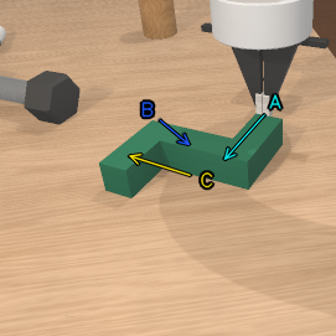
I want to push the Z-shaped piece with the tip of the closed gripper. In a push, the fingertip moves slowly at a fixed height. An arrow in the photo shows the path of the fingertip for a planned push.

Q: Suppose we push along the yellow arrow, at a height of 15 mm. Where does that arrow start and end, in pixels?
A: From (190, 175) to (130, 156)

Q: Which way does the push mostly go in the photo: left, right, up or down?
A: left

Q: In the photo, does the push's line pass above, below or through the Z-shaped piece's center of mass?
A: Below it

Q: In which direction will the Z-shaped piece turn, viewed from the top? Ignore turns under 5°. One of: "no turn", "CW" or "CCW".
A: CW
